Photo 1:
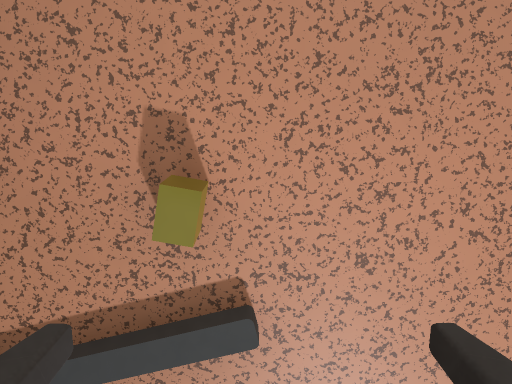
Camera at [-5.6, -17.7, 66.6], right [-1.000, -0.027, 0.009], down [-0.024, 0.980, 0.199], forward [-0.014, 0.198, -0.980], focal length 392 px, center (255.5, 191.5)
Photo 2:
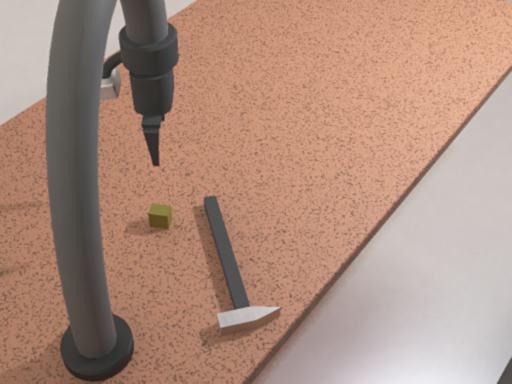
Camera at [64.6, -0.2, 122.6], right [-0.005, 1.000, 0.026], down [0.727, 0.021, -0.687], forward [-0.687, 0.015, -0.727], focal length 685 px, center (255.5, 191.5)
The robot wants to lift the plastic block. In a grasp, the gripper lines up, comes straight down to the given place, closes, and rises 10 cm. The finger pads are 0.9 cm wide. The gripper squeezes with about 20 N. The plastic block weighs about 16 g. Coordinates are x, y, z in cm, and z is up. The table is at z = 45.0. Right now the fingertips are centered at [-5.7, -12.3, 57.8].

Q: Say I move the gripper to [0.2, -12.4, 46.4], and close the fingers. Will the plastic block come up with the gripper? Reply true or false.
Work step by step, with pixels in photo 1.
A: Open fingertips: [57, 212] and [223, 212]
Their height above the table: 1.4 cm
Way in: clear.
The fingers overlap it by 1.6 cm from their tips.
Width at the pads: 2.0 cm
Once gripped, the pads press on it head-on.
Weight: about 16 g
Center of mass: [181, 209], 0.2 cm horizontally from the middle of where it's gripped
The pads can hold that.
Answer: true

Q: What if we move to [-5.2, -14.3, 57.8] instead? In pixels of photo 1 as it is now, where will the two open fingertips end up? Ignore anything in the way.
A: [41, 259] and [414, 259]

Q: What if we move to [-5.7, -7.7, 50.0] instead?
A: [155, 332] and [343, 331]
